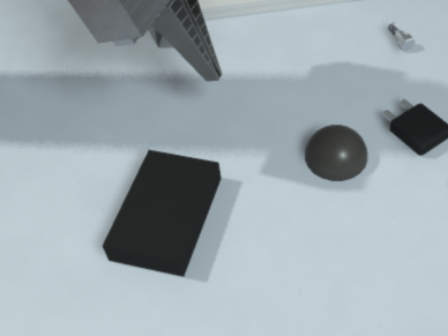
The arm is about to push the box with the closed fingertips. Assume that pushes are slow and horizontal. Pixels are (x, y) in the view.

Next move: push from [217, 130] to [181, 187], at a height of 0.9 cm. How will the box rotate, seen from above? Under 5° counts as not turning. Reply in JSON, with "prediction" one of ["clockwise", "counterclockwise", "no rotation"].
{"prediction": "no rotation"}
